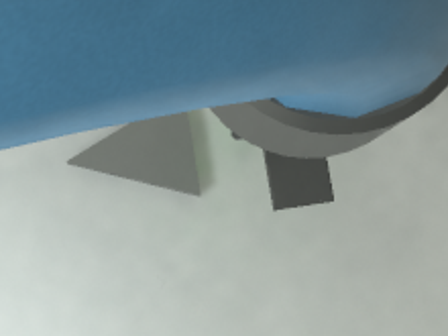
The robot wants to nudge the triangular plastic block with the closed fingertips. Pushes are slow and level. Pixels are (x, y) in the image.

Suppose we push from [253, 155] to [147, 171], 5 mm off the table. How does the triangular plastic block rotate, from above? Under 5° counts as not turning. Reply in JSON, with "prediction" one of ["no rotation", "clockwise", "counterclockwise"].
{"prediction": "clockwise"}
